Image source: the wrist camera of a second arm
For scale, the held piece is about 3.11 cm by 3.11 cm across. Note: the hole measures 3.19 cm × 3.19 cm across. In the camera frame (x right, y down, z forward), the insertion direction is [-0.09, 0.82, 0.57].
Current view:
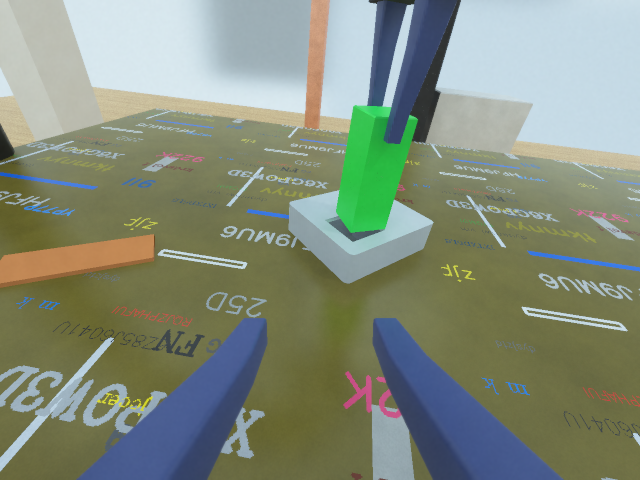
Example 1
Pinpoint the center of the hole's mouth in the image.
[354, 224]

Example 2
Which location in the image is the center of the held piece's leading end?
[359, 220]

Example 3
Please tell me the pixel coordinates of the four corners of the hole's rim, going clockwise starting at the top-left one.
[328, 220], [356, 212], [381, 229], [353, 239]

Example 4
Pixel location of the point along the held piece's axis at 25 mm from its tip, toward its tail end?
[365, 194]

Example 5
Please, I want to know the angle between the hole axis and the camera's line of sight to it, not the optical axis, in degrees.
59

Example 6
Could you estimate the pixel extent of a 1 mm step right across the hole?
1.2

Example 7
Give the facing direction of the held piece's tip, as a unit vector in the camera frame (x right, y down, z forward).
[-0.11, 0.80, 0.59]

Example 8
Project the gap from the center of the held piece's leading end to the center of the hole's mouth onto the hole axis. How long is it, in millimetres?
2.6 mm

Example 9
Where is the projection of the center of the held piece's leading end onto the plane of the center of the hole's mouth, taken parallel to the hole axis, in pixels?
[359, 223]

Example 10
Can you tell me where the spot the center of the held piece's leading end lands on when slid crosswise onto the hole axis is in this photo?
[355, 222]

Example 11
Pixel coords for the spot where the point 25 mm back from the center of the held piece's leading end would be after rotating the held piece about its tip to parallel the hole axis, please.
[365, 193]

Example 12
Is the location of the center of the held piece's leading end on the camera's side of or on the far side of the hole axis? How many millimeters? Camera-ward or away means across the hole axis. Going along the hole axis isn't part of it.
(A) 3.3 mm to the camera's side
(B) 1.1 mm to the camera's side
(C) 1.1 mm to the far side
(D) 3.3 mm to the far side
D

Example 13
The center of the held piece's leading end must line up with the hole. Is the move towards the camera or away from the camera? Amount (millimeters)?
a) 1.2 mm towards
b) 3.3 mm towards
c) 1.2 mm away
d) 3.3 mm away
b

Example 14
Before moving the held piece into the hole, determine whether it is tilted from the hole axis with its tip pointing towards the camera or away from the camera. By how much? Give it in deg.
1 degree away

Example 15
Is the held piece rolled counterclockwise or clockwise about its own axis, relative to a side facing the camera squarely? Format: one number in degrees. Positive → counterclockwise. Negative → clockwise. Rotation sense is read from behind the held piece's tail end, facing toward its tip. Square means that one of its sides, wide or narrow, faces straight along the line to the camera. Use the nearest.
33

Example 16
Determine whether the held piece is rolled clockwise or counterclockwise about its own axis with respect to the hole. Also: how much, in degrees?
16 degrees clockwise

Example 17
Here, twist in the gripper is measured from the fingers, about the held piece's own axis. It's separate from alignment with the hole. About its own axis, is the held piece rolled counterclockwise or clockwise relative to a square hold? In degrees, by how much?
9 degrees counterclockwise
